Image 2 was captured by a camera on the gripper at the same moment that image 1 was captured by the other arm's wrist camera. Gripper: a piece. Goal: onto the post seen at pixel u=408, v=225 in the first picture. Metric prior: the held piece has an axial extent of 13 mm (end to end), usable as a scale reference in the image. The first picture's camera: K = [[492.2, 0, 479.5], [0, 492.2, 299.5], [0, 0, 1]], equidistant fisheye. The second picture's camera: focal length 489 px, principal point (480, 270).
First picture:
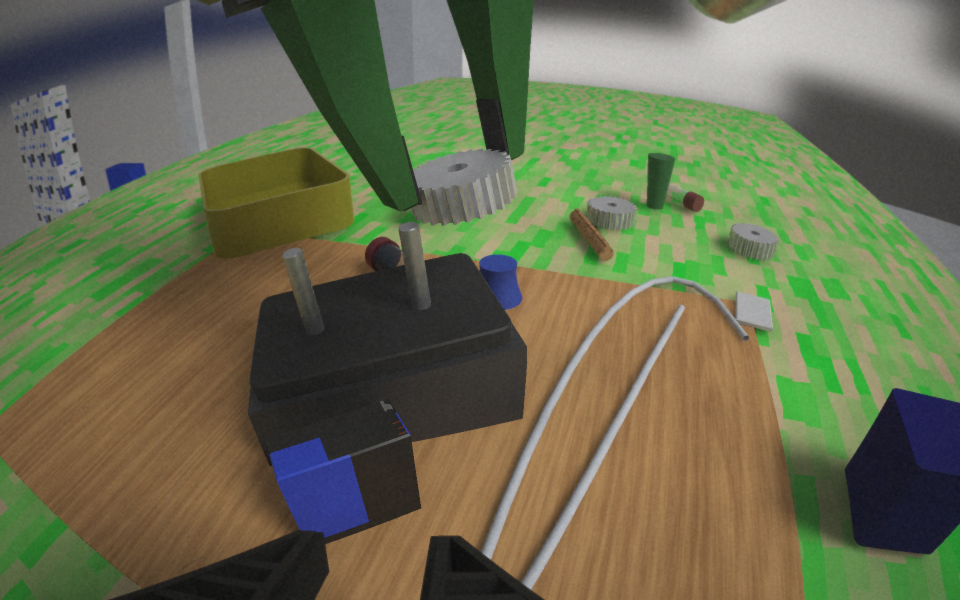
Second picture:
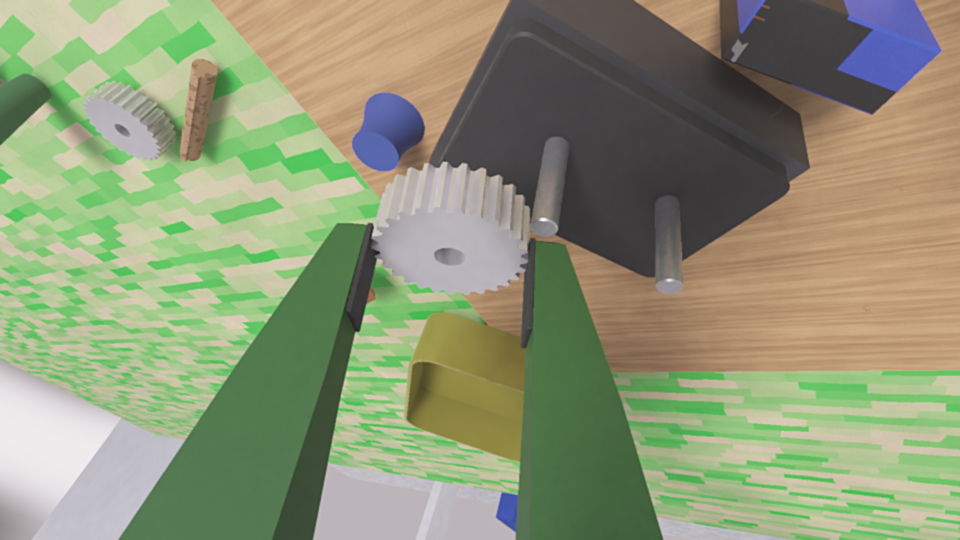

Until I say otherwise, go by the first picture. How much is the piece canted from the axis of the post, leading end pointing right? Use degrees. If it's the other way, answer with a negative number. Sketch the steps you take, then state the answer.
Leading end at (464, 200)
10 mm back along its center line: (458, 176)
If it were straight, that would be at (462, 175)
The difference has a component of 3.4 px left
At about 2.76 px/mm, that's 3.4 / 2.76 = 1.2 mm
Its back end leans asin(1.2 / 10) = 7° that way, so its leading end points right
=> 7

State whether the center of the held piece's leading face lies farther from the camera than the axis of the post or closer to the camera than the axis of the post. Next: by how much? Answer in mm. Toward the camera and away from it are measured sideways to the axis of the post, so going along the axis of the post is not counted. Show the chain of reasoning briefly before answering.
The first picture: leading end at (464, 200), post at (408, 225)
The second picture: leading end at (455, 214), post at (543, 228)
Let g be the gap along the axis, d the offset away from the first picture's camera, and s the offset to the right in the first picture
s ≈ 21.3 mm
In the first picture it looks 5.9 mm out along the axis: 0.92 g + 0.39 d - 0.03 s = 5.9
In the second picture it looks -23.5 mm across the axis (right is positive): -0.57 d - 0.82 s = -23.5
Solving: g = 2.6 mm, d = 10.6 mm
=> 10.6 mm farther

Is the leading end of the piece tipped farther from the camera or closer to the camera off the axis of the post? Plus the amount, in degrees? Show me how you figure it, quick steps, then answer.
Leading end at (464, 200)
10 mm back along its center line: (458, 176)
If it were straight, that would be at (462, 175)
The difference has a component of 0.1 px closer to the camera
At about 0.86 px/mm, that's 0.1 / 0.86 = 0.1 mm
Its back end leans asin(0.1 / 10) = 1° that way, so its leading end points farther from the camera
=> 1 degree farther
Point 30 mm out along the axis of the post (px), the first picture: (395, 143)
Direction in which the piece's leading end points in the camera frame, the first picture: [0.20, 0.81, 0.55]
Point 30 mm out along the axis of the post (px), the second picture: (528, 325)
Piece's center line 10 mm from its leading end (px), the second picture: (451, 245)
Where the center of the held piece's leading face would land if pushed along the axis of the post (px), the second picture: (457, 207)
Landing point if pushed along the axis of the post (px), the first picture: (465, 207)
